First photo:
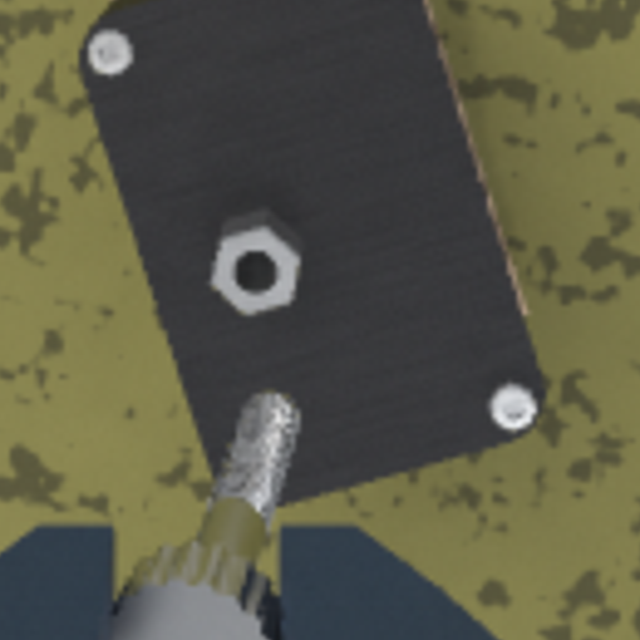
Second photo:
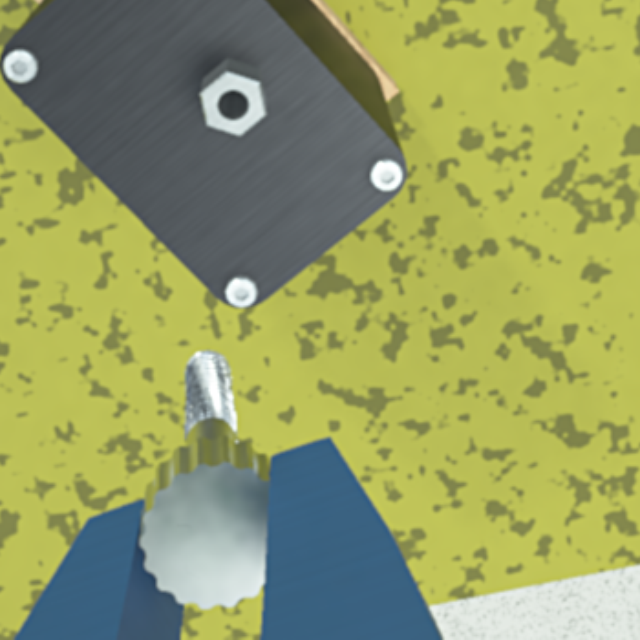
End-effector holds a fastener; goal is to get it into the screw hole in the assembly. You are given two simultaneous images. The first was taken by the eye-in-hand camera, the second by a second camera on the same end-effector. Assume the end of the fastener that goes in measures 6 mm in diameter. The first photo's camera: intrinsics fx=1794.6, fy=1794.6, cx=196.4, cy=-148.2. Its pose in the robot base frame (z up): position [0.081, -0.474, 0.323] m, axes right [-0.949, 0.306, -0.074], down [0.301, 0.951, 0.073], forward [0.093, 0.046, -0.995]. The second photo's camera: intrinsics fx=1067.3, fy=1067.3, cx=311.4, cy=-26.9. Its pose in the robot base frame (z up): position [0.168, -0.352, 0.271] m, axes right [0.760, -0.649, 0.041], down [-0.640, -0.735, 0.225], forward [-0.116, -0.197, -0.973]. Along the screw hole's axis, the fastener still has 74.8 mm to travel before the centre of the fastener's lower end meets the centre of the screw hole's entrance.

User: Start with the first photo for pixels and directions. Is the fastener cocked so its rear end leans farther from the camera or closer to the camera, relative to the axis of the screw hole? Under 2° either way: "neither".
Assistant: farther
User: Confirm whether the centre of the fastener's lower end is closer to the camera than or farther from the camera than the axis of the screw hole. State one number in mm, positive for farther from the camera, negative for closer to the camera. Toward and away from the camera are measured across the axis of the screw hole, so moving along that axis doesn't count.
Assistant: -8.9
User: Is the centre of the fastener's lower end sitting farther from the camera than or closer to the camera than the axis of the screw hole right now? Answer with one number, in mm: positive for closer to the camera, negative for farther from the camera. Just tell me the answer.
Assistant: 8.9
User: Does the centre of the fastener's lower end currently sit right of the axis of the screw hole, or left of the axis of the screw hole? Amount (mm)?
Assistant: right, 3.9 mm
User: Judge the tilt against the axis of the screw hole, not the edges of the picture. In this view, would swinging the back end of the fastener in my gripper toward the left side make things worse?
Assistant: Yes
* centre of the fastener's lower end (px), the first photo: (272, 417)
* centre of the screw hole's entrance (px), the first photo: (255, 272)
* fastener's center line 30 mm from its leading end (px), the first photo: (210, 597)
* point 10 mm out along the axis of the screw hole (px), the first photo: (252, 294)
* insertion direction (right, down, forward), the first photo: [0.07, -0.07, 0.99]
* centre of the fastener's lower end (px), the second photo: (207, 371)
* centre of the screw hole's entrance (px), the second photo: (233, 105)
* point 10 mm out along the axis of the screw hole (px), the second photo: (231, 123)
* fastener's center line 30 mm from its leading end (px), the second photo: (213, 490)
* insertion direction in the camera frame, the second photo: [-0.04, -0.23, 0.97]
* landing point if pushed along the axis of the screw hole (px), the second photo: (228, 151)
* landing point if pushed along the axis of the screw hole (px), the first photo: (289, 214)
